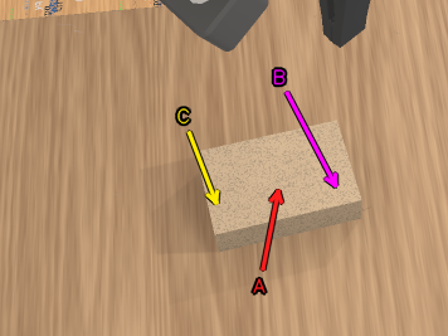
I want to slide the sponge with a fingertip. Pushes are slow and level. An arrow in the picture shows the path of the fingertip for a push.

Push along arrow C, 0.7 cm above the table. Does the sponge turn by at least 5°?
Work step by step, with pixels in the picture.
The push goes from (189, 132) to (216, 202).
In the picture, it goes mostly down.
The center of mass is at (278, 185). Projected to the push's height, it's at (279, 190).
The push's line passes left of the center of mass.
Pushing down, left of the center of mass, turns it counterclockwise.
Answer: Yes
